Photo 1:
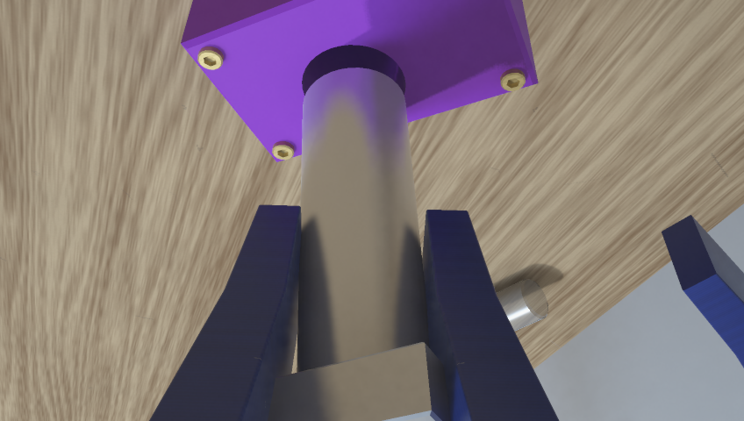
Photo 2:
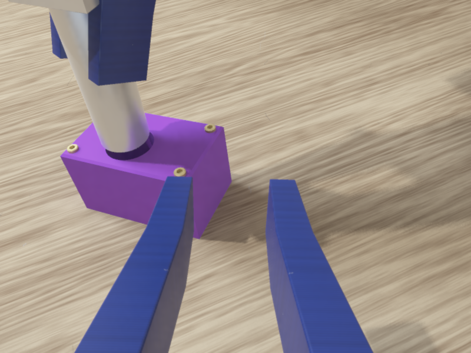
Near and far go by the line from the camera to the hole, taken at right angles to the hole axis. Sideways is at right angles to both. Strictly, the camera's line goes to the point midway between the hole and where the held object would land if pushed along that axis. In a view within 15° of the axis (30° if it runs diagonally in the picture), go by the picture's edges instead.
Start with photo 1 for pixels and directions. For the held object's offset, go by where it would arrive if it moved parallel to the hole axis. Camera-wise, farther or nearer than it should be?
Farther
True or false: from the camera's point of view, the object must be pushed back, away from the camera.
False
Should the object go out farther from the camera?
No
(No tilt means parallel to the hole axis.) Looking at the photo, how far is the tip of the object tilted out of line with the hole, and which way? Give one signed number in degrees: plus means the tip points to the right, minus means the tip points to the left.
-3°
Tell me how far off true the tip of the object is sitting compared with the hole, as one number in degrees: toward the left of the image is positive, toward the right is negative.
3°
